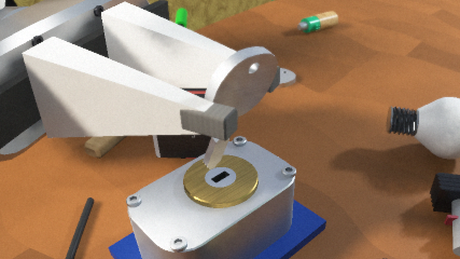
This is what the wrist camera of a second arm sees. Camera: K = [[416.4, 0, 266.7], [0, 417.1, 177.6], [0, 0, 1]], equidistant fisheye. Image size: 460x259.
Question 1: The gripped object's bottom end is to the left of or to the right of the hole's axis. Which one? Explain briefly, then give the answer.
Bottom at (209, 166), hole at (220, 176)
Gap along the axis ≈ 12.3 mm
Pushed straight in, it lands at (211, 190)
Its miss has a component of 9.8 px left
Scale that way ≈ 2.5 px/mm
Offset = 9.8 / 2.5 = 3.9 mm
So: Left
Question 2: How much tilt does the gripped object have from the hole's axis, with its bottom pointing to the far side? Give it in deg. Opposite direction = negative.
9
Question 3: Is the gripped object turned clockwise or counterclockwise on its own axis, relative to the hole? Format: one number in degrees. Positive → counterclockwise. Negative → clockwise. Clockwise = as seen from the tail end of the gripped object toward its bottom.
1
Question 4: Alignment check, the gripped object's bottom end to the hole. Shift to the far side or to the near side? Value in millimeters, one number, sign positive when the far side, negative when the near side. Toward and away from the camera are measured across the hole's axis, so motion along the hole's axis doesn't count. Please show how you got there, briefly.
Bottom at (209, 166), hole at (220, 176)
Gap along the axis ≈ 12.3 mm
Pushed straight in, it lands at (211, 190)
Its miss has a component of 13.2 px to the near side
Scale that way ≈ 1.64 px/mm
Offset = 13.2 / 1.64 = 8.0 mm
So: 8.0
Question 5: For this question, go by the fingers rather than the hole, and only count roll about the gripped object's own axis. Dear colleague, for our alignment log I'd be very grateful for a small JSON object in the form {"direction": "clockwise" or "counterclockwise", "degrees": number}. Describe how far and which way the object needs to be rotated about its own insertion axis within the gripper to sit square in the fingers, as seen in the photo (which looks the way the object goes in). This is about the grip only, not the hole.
{"direction": "counterclockwise", "degrees": 20}
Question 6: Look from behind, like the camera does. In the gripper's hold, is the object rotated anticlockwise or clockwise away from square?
It's rotated clockwise by 20 degrees.
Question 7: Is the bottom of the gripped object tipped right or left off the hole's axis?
Left
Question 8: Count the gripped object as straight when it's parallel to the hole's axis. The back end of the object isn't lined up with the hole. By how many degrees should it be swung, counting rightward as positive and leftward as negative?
-19°
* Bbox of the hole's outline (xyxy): [210, 170, 230, 183]
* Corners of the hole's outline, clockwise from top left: (210, 179), (224, 170), (230, 174), (216, 183)
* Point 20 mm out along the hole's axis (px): (217, 136)
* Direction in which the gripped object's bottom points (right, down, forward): [-0.35, 0.65, 0.67]
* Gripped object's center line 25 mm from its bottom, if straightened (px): (204, 108)
